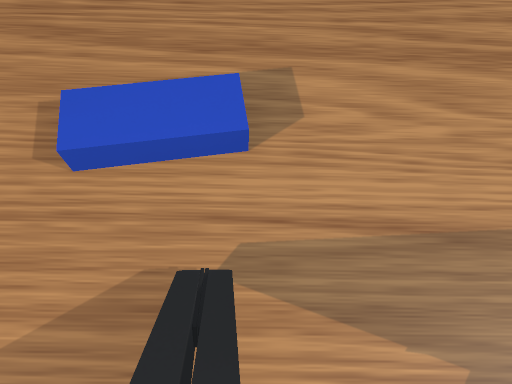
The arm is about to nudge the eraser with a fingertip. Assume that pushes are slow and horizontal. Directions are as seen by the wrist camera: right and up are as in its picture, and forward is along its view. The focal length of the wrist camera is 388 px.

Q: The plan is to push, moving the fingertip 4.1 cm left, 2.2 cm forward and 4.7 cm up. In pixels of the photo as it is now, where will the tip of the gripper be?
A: (87, 118)

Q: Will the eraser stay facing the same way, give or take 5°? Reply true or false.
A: false

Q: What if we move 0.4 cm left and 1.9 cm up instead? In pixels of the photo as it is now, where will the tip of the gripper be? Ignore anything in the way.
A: (189, 208)

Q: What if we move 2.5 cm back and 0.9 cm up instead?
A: (189, 260)

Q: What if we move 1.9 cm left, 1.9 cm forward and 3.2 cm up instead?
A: (153, 162)

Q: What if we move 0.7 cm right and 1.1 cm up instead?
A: (231, 235)
